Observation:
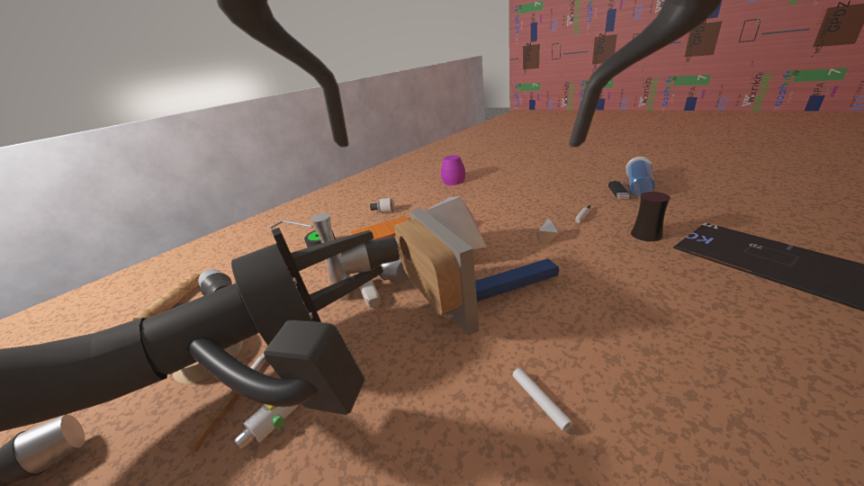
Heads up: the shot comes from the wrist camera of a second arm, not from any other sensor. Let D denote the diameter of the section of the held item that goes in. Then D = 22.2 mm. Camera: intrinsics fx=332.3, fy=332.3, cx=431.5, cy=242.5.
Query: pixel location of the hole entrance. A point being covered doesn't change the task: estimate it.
[405, 249]

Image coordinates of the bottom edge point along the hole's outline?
[409, 261]

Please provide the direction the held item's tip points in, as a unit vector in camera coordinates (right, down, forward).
[0.94, -0.23, 0.24]

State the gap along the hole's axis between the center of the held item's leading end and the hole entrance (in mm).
5.6

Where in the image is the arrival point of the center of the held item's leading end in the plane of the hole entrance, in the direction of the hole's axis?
[402, 245]

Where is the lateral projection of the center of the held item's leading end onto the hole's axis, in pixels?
[399, 251]

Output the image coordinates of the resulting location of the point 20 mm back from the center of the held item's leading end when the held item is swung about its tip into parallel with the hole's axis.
[374, 255]

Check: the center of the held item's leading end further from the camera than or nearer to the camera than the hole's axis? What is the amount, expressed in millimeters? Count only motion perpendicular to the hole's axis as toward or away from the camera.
Hard to tell from this view: probably between 5.0 mm nearer and 10.0 mm further. A closer look or another angle would help.

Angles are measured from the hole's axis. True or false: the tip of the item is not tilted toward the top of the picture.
True

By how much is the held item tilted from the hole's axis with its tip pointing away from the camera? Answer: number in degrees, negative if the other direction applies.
-5

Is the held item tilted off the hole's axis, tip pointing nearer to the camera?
Yes
